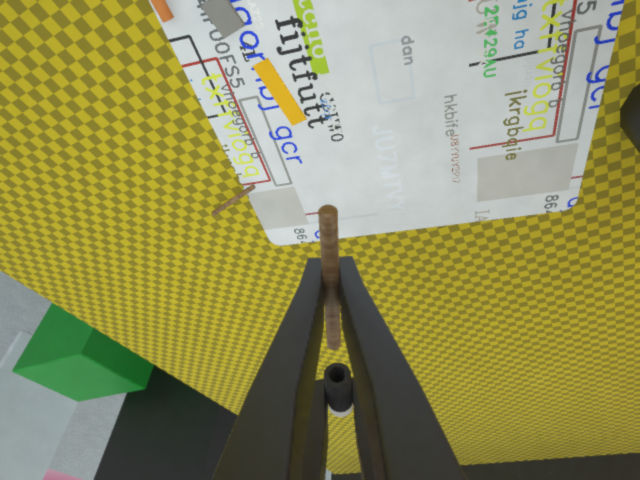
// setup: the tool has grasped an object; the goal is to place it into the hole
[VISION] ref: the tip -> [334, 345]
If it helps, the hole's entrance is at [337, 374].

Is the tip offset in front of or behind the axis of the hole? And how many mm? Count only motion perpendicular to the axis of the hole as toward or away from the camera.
3.8 mm behind
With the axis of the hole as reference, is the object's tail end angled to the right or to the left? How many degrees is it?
2.6° right
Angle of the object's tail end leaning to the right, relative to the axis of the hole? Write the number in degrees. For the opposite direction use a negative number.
+2.6
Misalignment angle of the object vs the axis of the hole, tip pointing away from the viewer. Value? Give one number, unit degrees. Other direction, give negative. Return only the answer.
-1.4
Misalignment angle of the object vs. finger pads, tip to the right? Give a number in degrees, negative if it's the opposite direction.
0.0
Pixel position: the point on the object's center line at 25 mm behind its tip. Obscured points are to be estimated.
[332, 304]
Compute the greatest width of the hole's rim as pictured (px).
17
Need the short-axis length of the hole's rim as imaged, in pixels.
16
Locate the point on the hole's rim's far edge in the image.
[336, 366]
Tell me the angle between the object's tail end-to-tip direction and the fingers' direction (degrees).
68.7
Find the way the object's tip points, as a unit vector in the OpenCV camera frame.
[0.04, 0.73, 0.69]
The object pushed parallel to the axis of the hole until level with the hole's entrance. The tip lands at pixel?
[336, 365]
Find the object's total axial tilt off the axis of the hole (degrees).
3.0
